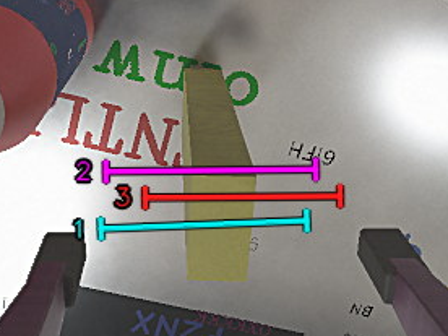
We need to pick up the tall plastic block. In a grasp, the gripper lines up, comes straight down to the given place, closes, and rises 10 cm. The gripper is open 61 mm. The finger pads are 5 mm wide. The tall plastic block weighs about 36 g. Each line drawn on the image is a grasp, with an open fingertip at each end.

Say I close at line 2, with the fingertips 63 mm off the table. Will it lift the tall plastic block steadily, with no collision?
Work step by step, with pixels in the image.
Open fingertips: [106, 171] and [315, 169]
Way in: clear.
The fingers overlap it by 24 mm from their tips.
Width at the pads: 15 mm
Once gripped, the pads press on it head-on.
Weight: about 36 g
Center of mass: [208, 150], 3 mm horizontally from the middle of where it's gripped
The pads can hold that.
Answer: Yes.
